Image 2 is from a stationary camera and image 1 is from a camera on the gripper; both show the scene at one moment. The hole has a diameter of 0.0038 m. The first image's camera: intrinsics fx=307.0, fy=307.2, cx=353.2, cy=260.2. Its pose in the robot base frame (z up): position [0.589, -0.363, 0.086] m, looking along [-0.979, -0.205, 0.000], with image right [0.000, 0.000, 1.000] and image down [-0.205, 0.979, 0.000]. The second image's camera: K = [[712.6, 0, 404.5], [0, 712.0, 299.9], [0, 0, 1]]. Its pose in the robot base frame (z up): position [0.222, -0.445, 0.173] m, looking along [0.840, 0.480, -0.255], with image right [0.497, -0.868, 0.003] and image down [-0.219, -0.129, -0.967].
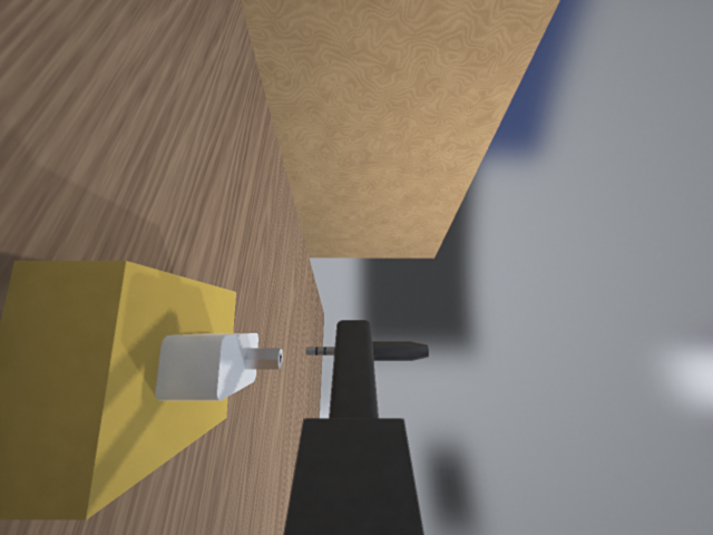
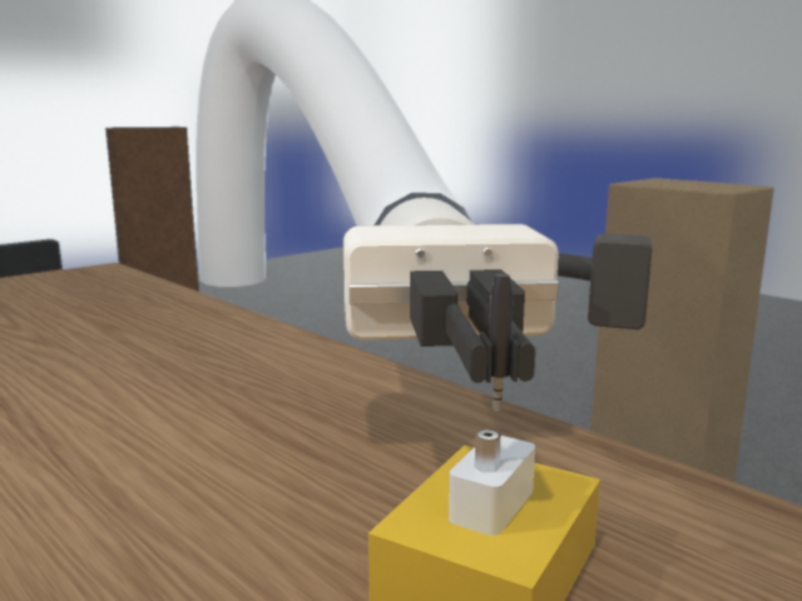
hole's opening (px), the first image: (280,358)
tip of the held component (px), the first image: (305,351)
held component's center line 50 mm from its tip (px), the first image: (424,351)
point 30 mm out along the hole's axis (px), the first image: (351,358)
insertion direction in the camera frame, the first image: [-1.00, 0.00, 0.00]
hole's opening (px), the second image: (488,434)
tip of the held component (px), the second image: (497,409)
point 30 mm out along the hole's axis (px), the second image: (490,359)
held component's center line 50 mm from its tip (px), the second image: (502,279)
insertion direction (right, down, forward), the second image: [0.00, 0.97, 0.25]
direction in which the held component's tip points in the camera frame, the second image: [0.00, 0.97, 0.25]
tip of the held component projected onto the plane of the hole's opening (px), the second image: (496,435)
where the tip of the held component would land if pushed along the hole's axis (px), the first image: (280,351)
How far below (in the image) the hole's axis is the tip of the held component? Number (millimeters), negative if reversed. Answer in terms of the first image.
-3
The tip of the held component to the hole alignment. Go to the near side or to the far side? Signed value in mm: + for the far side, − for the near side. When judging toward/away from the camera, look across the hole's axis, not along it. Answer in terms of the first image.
1
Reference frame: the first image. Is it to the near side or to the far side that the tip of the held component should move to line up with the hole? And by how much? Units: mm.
far side, 1 mm
